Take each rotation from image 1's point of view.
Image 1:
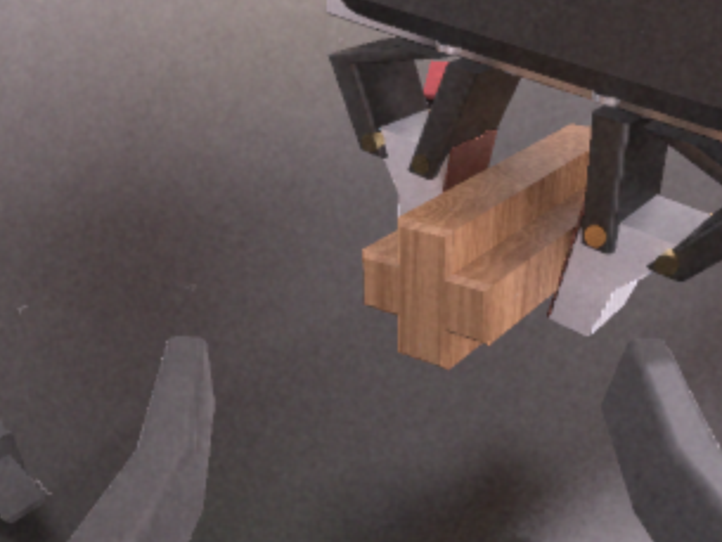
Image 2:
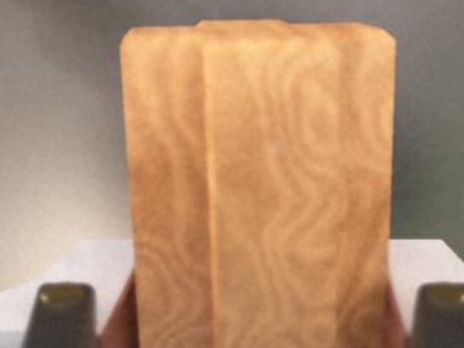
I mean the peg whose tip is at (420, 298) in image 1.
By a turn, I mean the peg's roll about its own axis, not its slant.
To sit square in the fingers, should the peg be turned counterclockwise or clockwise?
clockwise

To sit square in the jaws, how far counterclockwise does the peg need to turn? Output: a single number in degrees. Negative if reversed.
-10
